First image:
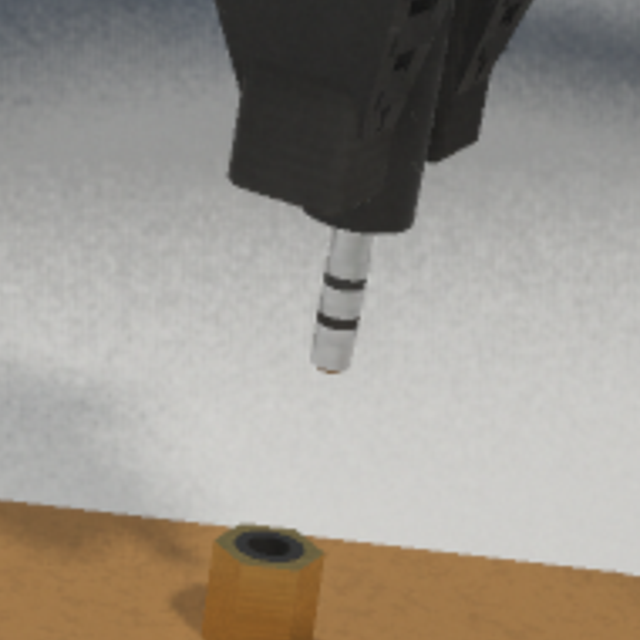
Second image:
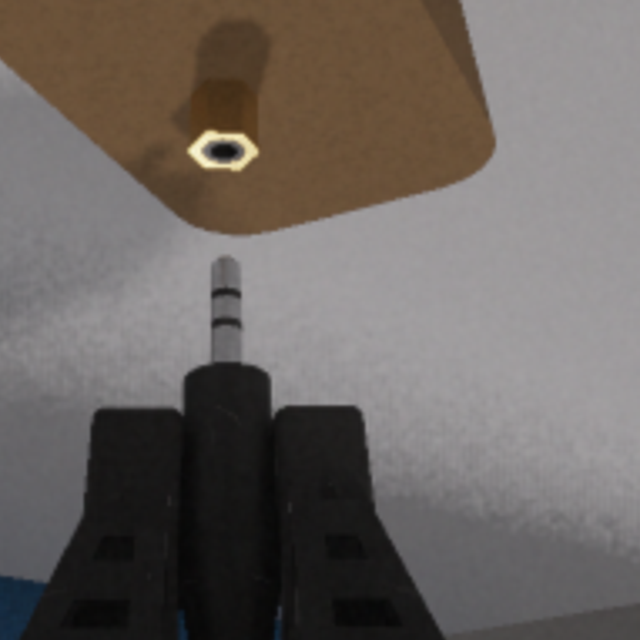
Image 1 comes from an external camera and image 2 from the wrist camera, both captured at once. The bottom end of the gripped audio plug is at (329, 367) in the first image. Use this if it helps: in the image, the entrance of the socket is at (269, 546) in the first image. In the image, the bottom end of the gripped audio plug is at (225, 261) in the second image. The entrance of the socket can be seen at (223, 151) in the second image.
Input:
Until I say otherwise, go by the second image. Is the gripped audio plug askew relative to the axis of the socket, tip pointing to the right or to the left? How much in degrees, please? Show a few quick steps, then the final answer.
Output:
Tip at (225, 261)
30 mm back along its center line: (229, 554)
If it were straight, that would be at (222, 558)
The difference has a component of 7.3 px to the right
At about 10.62 px/mm, that's 7.3 / 10.62 = 0.7 mm
Its tail end leans asin(0.7 / 30) = 1° that way, so its tip points to the left
Final answer: 1° left
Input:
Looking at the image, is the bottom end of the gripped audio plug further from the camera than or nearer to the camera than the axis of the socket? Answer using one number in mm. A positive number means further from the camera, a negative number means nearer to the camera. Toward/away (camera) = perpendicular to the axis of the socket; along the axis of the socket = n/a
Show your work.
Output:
The second image: tip at (225, 261), socket at (223, 151)
The first image: tip at (329, 367), socket at (269, 546)
Let g be the gap along the axis, d the offset away from the second image's camera, and s the offset to the right in the second image
s ≈ 0.5 mm
In the second image it looks 12.9 mm out along the axis: 0.83 g + 0.56 d = 12.9
In the first image it looks 2.9 mm across the axis (right is positive): -0.91 d - 0.42 s = 2.9
Solving: g = 17.8 mm, d = -3.4 mm
Final answer: -3.4
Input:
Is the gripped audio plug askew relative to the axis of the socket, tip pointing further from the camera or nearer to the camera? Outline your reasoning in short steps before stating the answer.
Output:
If it were straight, the gripped audio plug would be seen about 63° from end-on
It's seen about 60° from end-on
Its tail end leans 63 - 60 = 3° nearer to the camera, so its tip points further from the camera
Final answer: further
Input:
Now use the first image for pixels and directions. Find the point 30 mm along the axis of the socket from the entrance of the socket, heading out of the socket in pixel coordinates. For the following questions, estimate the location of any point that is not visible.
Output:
(314, 219)
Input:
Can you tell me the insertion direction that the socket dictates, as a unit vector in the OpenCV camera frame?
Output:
[-0.09, 0.94, 0.32]
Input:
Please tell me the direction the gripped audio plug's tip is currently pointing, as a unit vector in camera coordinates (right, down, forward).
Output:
[-0.12, 0.93, 0.36]
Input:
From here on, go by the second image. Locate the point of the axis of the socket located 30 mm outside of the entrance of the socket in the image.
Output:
(220, 377)
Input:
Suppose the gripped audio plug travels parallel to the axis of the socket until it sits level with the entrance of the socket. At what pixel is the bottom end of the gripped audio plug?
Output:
(227, 136)
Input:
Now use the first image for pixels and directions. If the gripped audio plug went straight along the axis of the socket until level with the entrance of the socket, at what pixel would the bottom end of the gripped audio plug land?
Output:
(302, 560)
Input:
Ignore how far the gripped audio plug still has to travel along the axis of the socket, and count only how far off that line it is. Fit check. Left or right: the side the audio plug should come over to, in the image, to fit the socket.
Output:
Left
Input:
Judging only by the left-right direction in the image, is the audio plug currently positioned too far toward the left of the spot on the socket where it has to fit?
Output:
No
